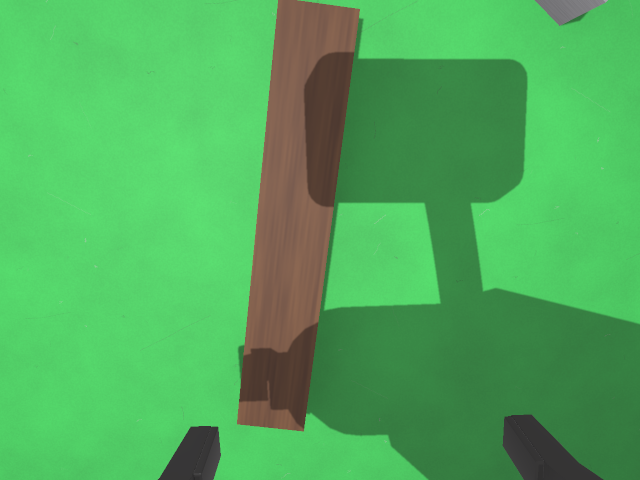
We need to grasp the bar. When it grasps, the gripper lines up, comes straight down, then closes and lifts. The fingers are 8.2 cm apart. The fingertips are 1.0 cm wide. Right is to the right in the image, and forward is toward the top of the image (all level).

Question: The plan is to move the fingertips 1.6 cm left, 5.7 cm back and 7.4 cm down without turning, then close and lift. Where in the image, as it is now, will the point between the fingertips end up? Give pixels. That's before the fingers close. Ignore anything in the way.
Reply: [309, 442]

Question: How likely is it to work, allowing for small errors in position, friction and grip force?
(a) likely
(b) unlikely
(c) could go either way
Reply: b
